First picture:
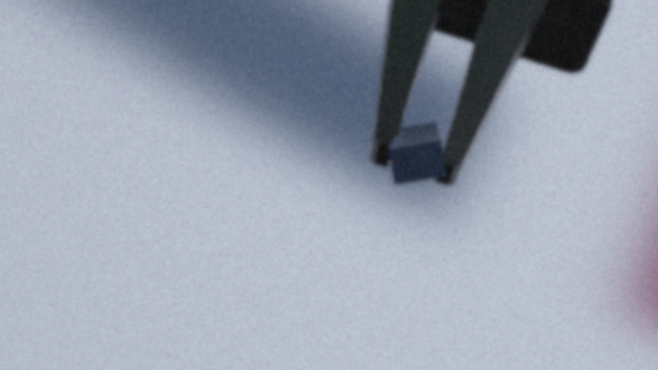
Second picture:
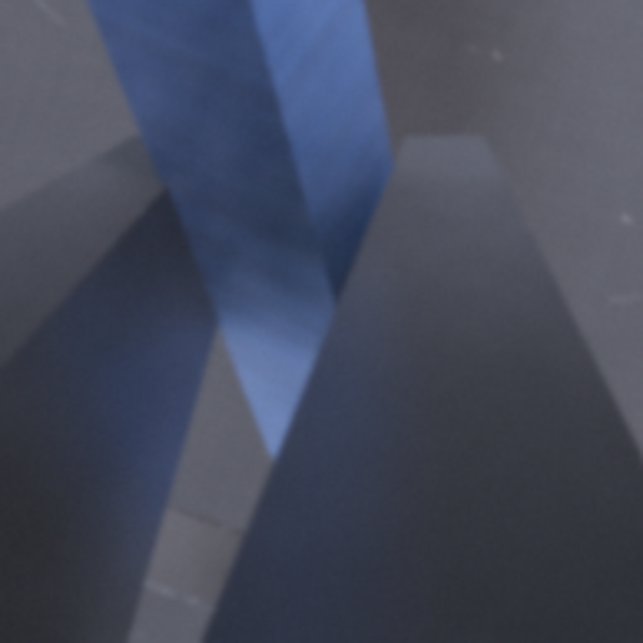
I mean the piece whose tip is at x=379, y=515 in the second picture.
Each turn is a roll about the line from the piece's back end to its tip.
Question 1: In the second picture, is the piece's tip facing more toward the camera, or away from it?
away

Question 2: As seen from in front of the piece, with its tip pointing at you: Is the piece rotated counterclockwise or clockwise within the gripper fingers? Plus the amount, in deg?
counterclockwise, 26°
